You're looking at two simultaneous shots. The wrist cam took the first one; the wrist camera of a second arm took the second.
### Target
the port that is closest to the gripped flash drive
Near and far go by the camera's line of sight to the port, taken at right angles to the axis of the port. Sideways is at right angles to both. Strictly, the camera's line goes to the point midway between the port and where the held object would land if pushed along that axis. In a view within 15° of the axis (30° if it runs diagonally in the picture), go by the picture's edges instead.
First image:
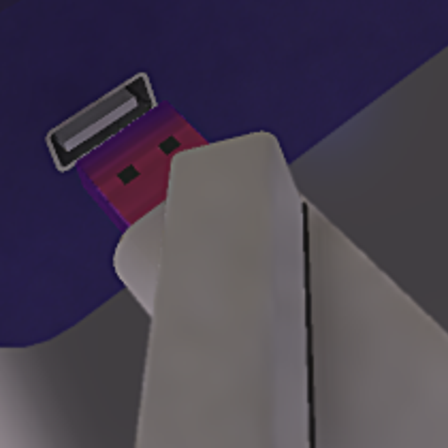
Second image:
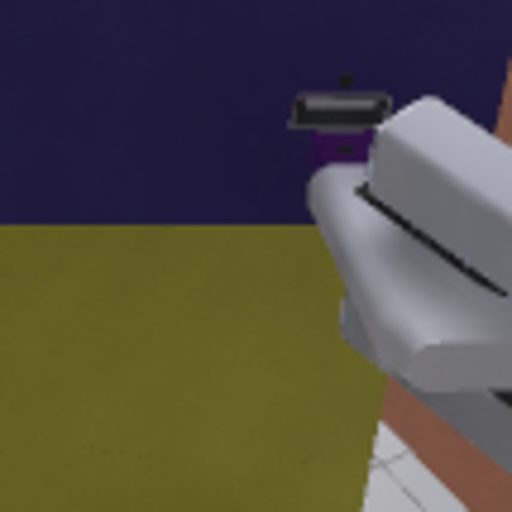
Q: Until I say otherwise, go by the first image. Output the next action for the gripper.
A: Tilt the gripped flash drive's rear end 3° up in the image and 9° towards the camera, pivoting on its tip. Shift the gripped flash drive 1.0 mm away from the camera. Then guide it straight in.

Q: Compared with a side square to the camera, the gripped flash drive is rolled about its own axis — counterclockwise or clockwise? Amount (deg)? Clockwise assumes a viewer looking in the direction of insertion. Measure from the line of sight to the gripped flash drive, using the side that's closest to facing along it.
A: 16° clockwise
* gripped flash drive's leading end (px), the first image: [124, 142]
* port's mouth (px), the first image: [102, 121]
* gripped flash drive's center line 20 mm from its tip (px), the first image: [234, 260]
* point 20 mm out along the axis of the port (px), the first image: [199, 209]
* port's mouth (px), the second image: [340, 112]
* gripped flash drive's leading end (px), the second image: [353, 144]
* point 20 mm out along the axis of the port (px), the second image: [377, 206]
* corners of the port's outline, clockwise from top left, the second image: [298, 96], [388, 97], [383, 127], [293, 126]
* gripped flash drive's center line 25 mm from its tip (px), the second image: [407, 242]
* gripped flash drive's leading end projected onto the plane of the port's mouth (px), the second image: [343, 117]
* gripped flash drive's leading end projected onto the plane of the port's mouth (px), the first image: [97, 117]
